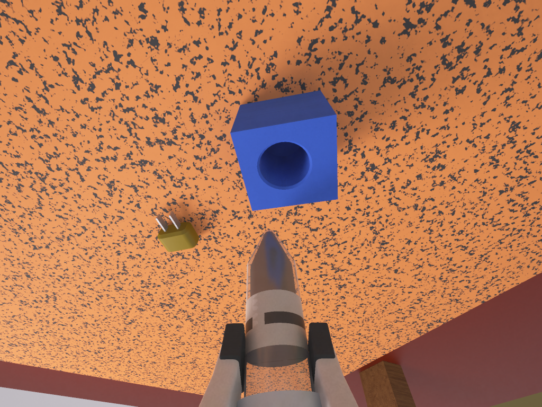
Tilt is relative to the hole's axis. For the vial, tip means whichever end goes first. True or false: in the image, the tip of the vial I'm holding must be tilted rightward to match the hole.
True

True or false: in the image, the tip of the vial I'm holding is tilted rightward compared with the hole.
False

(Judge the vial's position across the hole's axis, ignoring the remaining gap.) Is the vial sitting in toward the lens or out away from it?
out

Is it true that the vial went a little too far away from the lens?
Yes

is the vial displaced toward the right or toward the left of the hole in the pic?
toward the left

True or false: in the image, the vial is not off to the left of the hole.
False

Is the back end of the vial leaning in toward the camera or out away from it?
away

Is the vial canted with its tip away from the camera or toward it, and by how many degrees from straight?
Tip toward the camera, 5°
